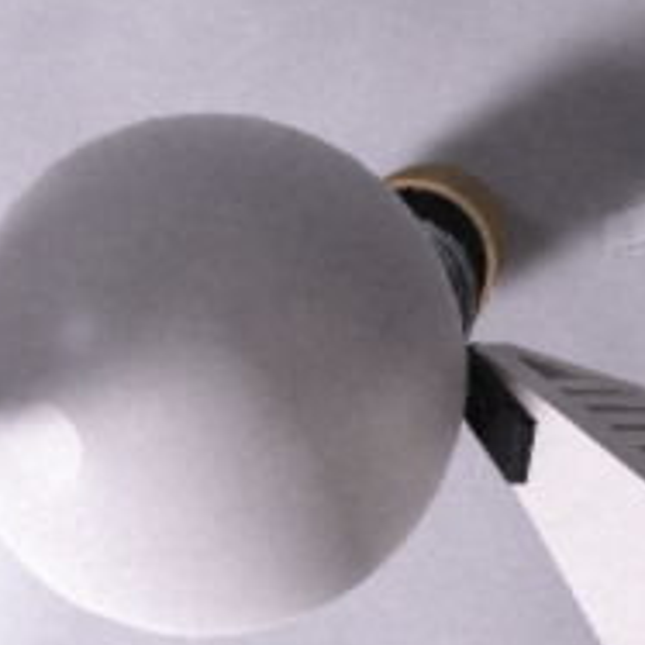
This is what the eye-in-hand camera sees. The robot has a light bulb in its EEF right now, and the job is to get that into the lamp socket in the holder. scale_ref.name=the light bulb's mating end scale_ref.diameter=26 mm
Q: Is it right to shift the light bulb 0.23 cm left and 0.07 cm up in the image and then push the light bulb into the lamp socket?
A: Not yet. Tilt the light bulb's rear end 13° right, pivoting on its leading end. Then make that move, and slide it straight in.
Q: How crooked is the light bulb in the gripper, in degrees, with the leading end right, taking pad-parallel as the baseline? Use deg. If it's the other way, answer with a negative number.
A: 32
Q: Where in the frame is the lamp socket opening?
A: (404, 269)
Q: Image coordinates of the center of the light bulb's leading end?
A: (398, 298)
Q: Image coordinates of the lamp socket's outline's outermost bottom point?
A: (396, 347)
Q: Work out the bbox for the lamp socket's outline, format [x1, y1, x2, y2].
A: [325, 187, 487, 347]
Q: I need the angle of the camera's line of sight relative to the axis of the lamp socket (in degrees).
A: 12
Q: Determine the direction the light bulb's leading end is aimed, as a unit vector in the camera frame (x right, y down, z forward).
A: [0.56, -0.30, 0.77]
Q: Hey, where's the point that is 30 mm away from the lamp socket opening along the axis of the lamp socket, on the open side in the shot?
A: (374, 304)
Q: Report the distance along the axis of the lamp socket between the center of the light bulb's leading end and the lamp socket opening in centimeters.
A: Hard to tell when looking along the axis: roughly 0.70 to 2.80 cm. A side view would help.
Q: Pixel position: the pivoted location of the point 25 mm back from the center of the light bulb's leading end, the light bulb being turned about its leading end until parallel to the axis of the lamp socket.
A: (370, 334)
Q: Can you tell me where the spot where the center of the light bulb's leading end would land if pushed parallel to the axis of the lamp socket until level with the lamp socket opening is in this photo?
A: (417, 274)
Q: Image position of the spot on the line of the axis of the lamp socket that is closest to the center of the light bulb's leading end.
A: (384, 293)
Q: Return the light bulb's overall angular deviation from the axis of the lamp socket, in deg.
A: 13
